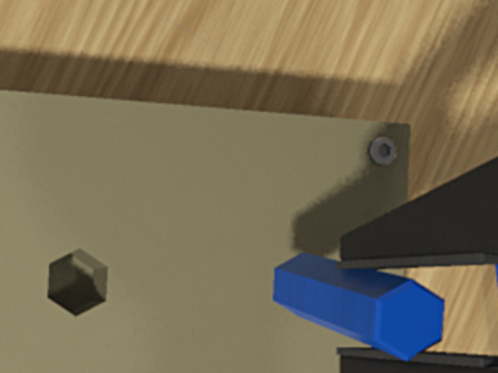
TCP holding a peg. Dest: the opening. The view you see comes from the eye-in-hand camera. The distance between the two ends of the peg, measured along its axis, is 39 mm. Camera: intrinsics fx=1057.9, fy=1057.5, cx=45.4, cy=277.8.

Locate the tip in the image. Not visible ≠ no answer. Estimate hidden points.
(299, 284)
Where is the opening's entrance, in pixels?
(77, 282)
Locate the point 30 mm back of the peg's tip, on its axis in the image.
(381, 310)
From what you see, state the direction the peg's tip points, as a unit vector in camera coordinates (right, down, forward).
[-0.12, -0.11, 0.99]
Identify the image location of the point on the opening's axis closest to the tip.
(98, 279)
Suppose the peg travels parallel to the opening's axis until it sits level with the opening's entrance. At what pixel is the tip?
(258, 286)
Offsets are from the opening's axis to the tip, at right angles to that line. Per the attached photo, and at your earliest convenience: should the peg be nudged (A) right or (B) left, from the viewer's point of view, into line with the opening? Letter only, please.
B
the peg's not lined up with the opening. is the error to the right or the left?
to the right
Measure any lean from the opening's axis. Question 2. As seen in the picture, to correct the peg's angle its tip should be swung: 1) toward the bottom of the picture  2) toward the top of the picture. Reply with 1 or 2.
1
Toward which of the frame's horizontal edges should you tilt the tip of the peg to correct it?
Toward the bottom edge
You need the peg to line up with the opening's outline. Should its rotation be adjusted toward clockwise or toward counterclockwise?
It should be adjusted toward clockwise.
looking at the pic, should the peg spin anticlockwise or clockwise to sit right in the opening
clockwise
